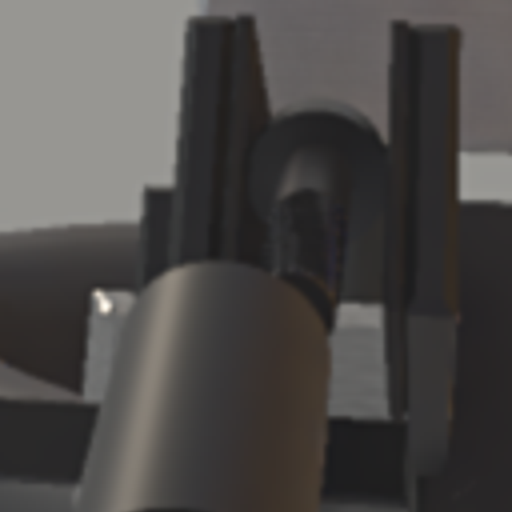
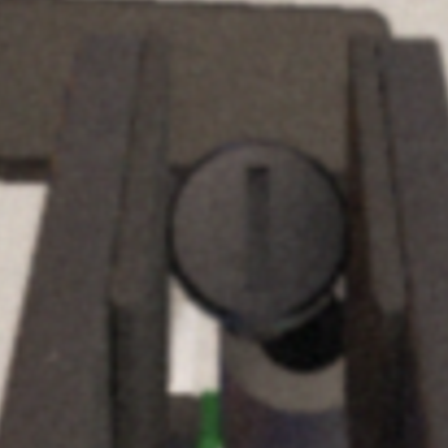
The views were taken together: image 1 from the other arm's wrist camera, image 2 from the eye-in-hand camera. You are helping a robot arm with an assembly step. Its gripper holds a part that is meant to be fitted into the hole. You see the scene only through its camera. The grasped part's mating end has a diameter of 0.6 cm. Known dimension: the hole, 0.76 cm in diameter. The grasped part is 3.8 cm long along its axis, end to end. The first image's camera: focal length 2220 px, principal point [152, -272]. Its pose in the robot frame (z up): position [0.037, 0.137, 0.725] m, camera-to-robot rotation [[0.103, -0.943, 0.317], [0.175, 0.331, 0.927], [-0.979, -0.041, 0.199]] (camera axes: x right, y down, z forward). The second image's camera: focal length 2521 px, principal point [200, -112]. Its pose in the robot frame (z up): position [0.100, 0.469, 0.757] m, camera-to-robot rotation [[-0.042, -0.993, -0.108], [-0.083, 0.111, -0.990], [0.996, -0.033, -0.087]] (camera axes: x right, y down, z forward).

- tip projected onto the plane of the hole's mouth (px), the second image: [254, 330]
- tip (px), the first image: [292, 313]
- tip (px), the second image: [254, 304]
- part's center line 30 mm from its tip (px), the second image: [256, 248]

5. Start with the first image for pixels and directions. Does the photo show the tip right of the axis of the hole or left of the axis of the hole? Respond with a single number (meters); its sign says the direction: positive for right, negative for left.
0.004

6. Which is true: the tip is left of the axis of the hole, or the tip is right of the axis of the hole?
right
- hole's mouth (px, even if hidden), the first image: [224, 357]
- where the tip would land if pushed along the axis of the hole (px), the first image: [285, 363]
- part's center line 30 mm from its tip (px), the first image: [315, 191]
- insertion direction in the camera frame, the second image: [0.02, 0.49, 0.87]
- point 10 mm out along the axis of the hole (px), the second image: [306, 282]
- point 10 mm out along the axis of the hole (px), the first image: [239, 274]
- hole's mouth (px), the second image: [303, 327]
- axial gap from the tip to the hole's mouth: 0.006 m

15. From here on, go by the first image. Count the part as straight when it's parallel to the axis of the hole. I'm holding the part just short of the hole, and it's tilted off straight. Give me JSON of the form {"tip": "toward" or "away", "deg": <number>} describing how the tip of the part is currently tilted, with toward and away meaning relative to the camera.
{"tip": "toward", "deg": 13.2}

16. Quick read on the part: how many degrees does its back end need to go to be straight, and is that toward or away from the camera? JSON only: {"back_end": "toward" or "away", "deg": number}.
{"back_end": "toward", "deg": 13.2}
